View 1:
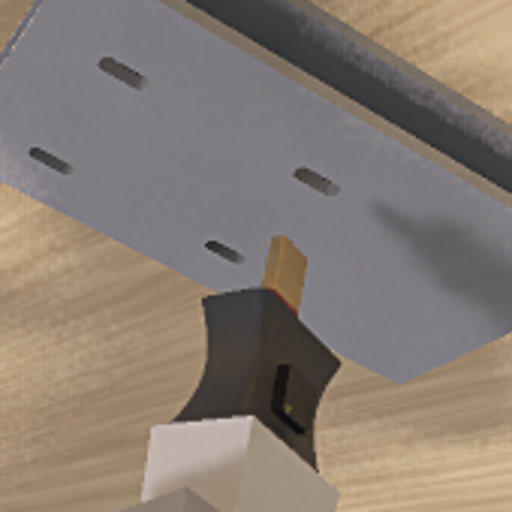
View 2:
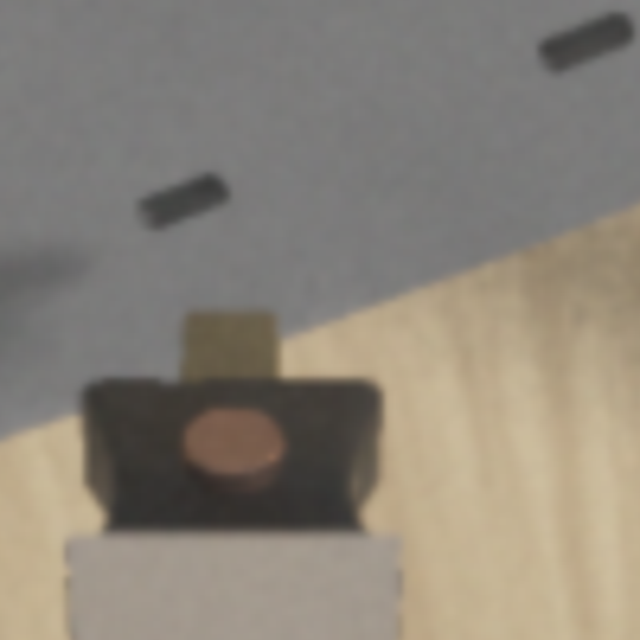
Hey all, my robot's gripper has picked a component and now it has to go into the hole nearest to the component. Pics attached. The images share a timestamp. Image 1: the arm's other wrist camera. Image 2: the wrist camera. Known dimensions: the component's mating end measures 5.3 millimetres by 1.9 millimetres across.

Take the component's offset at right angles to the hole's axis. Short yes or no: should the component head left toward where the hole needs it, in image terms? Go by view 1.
No

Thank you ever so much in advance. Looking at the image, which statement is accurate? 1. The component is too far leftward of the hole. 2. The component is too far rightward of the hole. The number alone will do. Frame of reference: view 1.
1

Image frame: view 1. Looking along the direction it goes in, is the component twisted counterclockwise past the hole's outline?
No.

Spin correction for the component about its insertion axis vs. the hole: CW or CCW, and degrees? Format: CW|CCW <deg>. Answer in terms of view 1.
CCW 24.7

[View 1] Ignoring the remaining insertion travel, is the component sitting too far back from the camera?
No.

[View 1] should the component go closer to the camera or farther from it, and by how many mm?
farther from the camera, 2.4 mm
